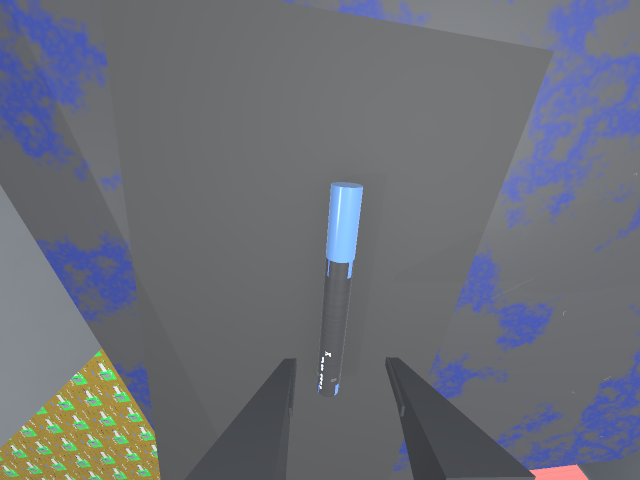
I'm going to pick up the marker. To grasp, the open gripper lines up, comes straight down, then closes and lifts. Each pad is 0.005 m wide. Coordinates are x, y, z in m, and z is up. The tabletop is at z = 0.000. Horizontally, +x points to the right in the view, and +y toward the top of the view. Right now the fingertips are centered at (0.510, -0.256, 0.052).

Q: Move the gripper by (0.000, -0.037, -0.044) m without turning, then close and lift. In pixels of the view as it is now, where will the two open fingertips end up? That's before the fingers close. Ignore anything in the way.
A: (302, 352) and (363, 351)

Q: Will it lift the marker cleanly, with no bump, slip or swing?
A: Yes.

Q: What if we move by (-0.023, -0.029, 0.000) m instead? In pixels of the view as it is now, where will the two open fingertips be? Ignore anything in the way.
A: (252, 407) and (333, 406)

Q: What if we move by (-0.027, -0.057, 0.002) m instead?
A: (248, 449) and (325, 448)
